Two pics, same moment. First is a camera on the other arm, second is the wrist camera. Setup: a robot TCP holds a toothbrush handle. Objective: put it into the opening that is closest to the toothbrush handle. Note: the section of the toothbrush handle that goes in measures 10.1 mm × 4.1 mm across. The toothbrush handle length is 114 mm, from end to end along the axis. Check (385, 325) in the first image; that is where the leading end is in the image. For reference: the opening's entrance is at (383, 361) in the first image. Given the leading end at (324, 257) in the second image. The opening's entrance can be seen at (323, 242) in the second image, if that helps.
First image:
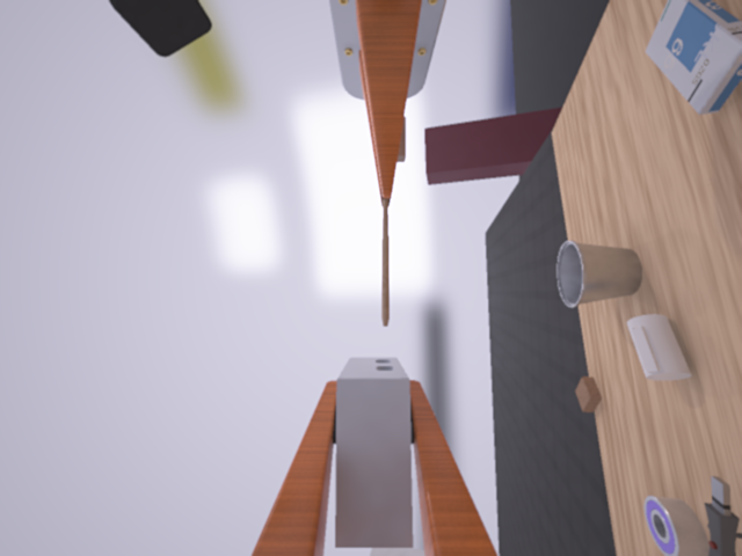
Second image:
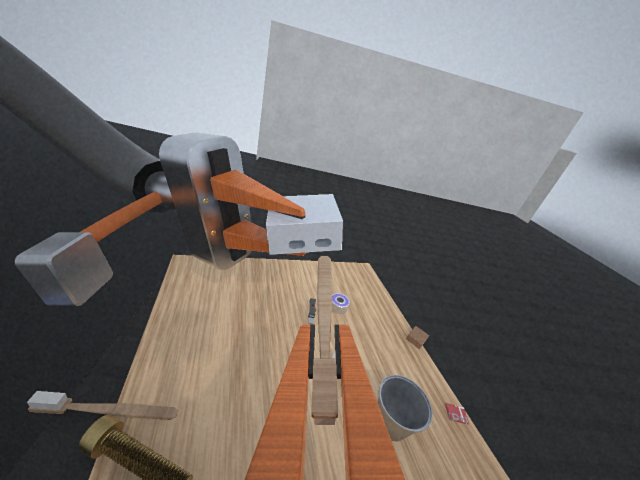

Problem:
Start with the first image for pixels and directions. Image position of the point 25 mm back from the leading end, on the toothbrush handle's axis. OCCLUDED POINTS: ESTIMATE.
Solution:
(385, 279)
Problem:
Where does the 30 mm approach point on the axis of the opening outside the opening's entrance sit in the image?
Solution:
(382, 305)
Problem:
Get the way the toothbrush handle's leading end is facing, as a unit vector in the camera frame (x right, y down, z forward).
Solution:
[0.00, 1.00, -0.02]
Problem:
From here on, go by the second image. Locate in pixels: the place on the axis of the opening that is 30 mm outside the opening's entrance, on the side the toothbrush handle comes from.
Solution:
(327, 264)
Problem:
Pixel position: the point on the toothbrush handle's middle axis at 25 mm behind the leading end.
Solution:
(324, 277)
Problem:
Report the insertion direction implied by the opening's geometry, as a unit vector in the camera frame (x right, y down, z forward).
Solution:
[-0.10, -0.51, 0.85]
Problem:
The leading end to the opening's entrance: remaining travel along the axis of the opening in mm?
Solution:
19 mm
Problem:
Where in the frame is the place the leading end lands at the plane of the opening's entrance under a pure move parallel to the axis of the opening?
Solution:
(322, 244)
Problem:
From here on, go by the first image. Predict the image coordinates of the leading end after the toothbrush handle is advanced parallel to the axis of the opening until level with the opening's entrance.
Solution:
(385, 361)
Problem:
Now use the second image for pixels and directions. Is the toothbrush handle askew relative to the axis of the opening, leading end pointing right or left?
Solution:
right
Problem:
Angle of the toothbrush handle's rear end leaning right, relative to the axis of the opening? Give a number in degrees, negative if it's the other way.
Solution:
-6
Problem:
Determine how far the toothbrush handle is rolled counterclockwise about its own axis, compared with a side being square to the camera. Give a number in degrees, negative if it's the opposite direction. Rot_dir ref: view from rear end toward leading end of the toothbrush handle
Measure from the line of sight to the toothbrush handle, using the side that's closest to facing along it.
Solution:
0
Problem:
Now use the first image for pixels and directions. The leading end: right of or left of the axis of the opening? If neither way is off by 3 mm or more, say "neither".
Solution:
neither
